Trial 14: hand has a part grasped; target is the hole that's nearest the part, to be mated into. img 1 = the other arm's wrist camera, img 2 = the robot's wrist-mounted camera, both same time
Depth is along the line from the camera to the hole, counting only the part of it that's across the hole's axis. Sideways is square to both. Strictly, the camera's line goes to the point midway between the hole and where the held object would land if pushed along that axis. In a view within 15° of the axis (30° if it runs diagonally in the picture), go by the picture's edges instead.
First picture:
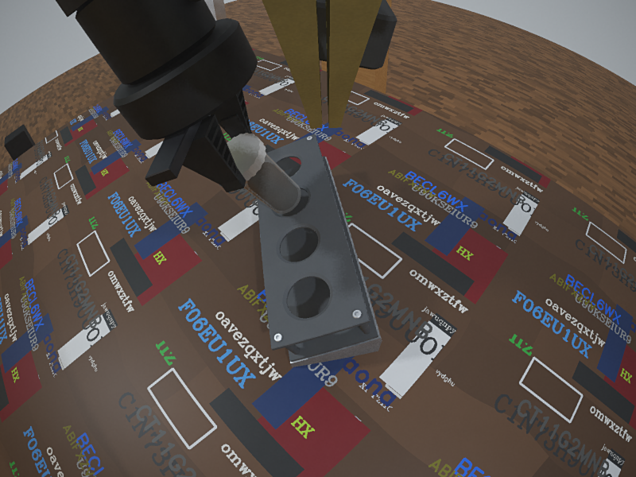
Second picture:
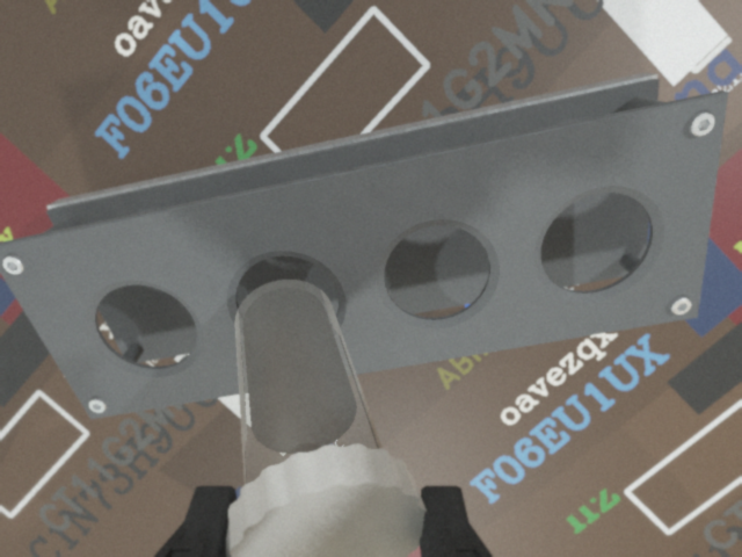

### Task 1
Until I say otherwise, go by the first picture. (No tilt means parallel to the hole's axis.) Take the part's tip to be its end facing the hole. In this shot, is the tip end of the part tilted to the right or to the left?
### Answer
It's tilted to the right.

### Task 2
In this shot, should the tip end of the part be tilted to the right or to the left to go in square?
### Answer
It should be tilted to the left.

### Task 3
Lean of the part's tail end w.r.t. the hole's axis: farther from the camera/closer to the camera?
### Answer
Closer

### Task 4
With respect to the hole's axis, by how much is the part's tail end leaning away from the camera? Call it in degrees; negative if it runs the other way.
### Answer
-10

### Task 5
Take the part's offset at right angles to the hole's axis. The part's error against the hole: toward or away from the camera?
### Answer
Away

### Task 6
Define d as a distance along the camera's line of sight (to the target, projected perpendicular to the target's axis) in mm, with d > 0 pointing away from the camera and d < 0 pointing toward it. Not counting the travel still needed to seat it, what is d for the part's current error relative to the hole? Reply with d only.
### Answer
1.3
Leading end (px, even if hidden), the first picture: [285, 198]
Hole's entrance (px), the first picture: [290, 200]
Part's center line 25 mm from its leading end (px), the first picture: [268, 182]
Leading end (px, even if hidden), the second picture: [285, 319]
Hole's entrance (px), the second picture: [286, 305]
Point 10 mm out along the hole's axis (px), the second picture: [281, 326]
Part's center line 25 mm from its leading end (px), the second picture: [298, 387]
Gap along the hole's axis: 3.0 mm
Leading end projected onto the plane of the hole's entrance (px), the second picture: [286, 313]
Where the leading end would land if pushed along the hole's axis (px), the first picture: [287, 200]

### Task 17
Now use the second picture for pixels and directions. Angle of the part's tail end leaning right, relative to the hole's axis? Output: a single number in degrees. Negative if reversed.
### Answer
15

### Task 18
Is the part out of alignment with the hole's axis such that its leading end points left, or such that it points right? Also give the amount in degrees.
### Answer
15 degrees left
